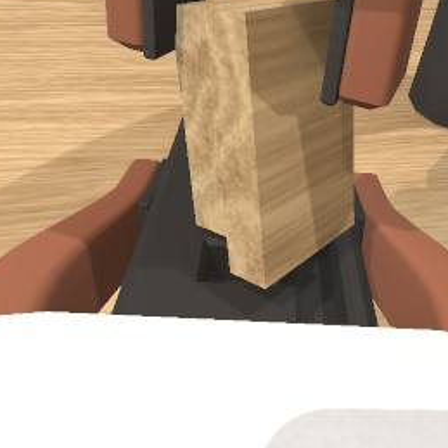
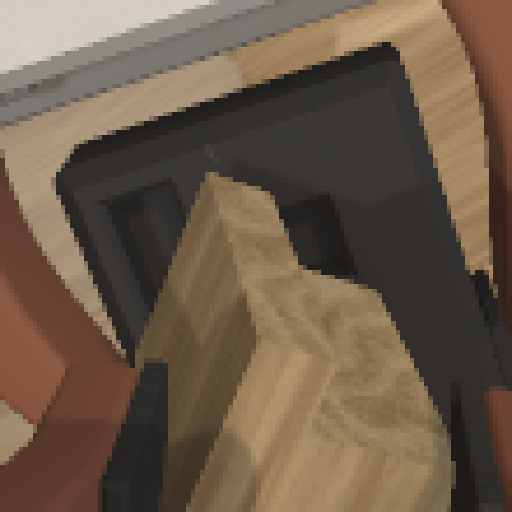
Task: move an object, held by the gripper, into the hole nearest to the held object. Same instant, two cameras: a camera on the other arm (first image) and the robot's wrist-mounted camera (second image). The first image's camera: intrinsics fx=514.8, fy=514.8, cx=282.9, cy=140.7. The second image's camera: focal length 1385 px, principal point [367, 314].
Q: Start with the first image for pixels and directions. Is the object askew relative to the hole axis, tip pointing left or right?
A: right
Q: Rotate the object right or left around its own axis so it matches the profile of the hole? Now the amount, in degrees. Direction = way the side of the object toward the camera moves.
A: right, 41°
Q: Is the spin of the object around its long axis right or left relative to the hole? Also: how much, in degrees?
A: left, 41°
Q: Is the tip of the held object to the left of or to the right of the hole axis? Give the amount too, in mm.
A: left, 2.9 mm
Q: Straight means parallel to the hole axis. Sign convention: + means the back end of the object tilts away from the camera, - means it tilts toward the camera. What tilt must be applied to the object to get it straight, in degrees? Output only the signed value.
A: -10
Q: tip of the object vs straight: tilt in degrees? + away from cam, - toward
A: -10°
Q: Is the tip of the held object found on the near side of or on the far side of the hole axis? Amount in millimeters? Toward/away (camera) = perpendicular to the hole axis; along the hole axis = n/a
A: far side, 2.7 mm
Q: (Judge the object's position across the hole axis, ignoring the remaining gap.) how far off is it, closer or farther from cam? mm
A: farther, 2.7 mm
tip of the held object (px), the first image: [260, 232]
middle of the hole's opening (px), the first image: [273, 262]
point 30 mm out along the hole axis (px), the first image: [288, 112]
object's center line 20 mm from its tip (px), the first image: [252, 127]
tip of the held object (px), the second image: [268, 296]
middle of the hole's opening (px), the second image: [239, 270]
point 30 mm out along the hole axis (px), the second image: [223, 365]
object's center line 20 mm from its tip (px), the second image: [296, 380]
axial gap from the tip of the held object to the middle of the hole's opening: 4.3 mm
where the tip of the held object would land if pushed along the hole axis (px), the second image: [269, 284]
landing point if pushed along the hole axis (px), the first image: [259, 250]
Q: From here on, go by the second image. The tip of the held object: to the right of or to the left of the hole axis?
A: right
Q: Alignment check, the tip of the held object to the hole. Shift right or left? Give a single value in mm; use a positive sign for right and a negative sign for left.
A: -3.7
